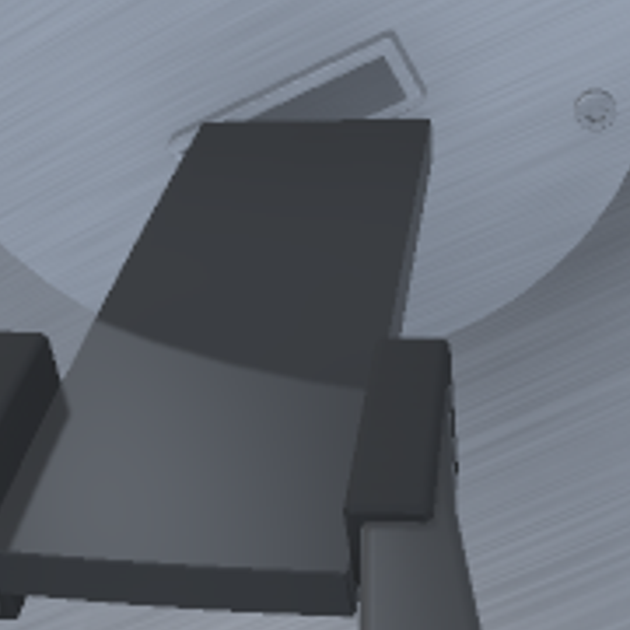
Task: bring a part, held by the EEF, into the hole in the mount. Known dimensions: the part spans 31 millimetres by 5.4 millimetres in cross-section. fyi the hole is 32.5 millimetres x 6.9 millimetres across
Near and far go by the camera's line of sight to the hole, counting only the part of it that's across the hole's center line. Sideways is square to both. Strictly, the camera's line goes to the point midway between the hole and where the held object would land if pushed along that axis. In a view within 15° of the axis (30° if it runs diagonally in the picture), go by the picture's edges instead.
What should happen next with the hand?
Roll the part 25 deg anticlockwise, as seen from its rear end. Move the part 3.9 mm to the left. Then push it straight in.
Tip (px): x=316, y=137
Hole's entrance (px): x=290, y=125
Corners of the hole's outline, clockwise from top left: x=180, y=151, x=383, y=55, x=408, y=99, x=206, y=191
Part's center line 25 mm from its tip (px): x=280, y=235
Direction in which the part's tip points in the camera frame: [0.00, -0.51, 0.86]
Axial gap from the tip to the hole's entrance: 1.1 mm
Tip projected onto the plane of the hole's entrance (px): x=318, y=134
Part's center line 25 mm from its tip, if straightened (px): x=281, y=234
